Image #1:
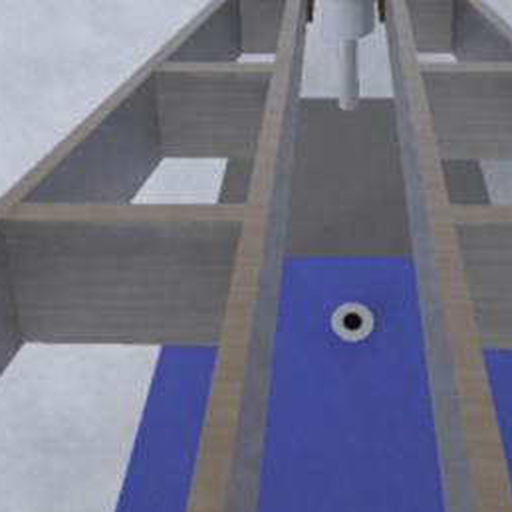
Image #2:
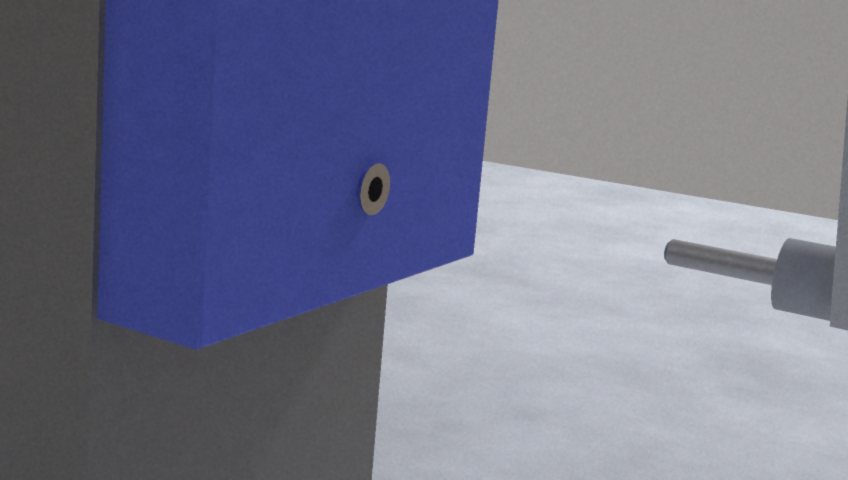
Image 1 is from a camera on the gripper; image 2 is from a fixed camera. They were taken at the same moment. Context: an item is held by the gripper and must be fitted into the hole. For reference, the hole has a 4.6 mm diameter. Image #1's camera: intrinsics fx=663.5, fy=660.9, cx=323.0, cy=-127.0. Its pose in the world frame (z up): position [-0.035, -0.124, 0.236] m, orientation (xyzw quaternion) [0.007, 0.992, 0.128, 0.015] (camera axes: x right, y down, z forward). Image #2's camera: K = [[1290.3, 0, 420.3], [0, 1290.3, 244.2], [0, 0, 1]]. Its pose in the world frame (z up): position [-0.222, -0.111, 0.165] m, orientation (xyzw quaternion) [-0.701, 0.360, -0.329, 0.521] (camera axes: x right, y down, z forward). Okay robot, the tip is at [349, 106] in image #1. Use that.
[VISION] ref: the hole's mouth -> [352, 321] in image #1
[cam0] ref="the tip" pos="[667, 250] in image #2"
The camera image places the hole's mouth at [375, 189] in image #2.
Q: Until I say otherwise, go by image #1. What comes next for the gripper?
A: It's lined up and straight, so guide it straight in.
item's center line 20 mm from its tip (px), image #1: [346, 16]
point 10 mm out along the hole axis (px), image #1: [352, 285]
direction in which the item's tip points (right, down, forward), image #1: [0.03, 0.96, 0.26]
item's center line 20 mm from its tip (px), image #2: [796, 276]
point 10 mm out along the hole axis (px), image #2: [423, 199]
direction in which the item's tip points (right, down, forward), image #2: [-0.86, -0.19, 0.48]
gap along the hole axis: 54 mm
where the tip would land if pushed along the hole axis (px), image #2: [376, 189]
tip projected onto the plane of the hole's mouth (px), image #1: [351, 321]
